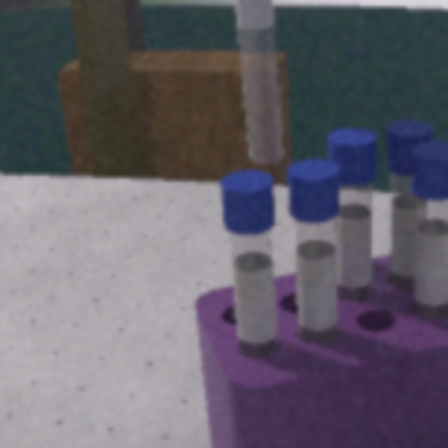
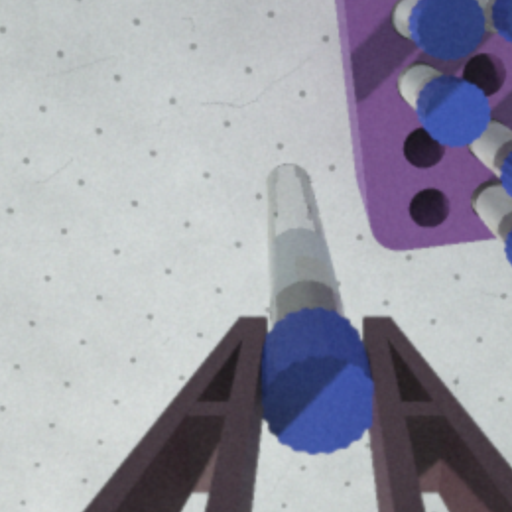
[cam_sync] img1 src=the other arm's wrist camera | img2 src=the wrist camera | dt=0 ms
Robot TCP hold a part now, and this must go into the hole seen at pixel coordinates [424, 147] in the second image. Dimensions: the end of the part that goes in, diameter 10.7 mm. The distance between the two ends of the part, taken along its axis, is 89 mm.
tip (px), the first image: (266, 157)
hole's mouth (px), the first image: (298, 302)
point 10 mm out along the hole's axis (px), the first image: (297, 273)
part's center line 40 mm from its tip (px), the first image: (256, 36)
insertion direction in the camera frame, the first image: [0.05, 0.85, 0.53]
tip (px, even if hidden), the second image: (288, 184)
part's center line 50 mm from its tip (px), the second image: (300, 270)
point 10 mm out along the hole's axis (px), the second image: (430, 155)
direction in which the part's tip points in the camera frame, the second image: [-0.08, -0.33, 0.94]
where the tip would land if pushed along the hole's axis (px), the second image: (290, 154)
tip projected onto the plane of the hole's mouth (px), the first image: (272, 246)

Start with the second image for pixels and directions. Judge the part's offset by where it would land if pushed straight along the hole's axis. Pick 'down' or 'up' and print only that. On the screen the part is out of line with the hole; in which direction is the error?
down

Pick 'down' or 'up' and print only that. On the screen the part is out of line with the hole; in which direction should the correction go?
up

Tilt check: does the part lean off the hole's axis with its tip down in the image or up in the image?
up

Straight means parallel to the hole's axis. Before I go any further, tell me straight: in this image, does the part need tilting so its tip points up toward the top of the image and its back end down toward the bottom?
No

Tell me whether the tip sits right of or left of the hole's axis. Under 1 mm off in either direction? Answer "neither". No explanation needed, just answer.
left

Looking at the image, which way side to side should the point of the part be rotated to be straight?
Right

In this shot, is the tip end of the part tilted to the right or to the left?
It's tilted to the left.

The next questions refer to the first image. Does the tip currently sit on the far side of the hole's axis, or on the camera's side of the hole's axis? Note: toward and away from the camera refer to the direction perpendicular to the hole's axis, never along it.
far side

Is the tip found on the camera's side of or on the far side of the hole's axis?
far side

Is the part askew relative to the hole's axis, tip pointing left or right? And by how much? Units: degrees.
right, 1.1°
